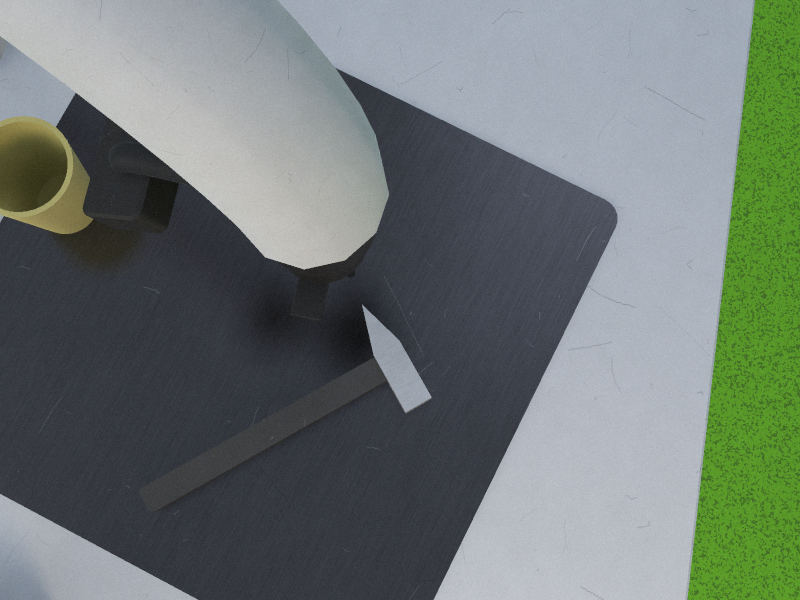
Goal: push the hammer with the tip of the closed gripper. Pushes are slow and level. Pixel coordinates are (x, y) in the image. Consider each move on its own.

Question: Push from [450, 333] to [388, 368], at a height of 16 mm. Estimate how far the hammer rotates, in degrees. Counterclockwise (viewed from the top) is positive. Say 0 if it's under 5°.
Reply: 0

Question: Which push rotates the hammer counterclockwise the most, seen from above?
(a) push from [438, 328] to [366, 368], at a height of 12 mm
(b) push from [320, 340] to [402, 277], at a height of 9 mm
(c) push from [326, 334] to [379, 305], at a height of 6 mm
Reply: (a)

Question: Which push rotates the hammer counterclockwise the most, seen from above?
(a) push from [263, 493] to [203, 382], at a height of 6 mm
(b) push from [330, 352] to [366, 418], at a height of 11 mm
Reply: (b)
